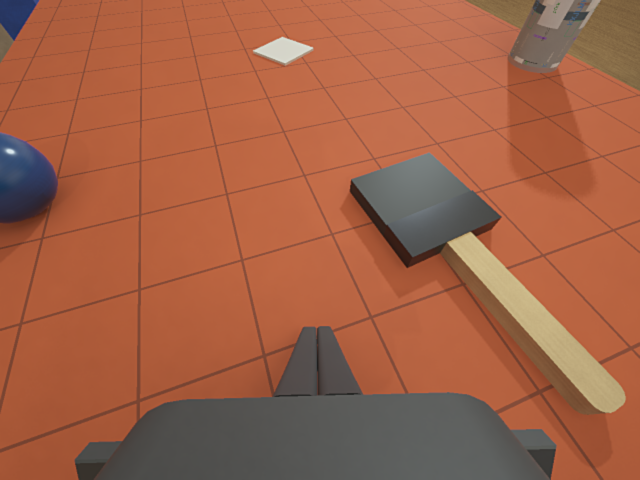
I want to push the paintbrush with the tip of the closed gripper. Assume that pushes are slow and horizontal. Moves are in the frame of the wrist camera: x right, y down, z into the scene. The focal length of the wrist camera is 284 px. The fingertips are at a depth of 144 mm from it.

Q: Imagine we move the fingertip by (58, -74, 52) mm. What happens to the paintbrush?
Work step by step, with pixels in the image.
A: The push goes from (316, 333) to (401, 201).
In the image, it goes mostly up.
The center of mass is at (446, 232).
The push's line passes left of the center of mass.
Pushing up, left of the center of mass, turns it clockwise.
Answer: It slides, and turns clockwise by about 20° (seen from above).

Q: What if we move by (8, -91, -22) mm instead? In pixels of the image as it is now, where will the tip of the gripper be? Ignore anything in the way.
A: (335, 137)
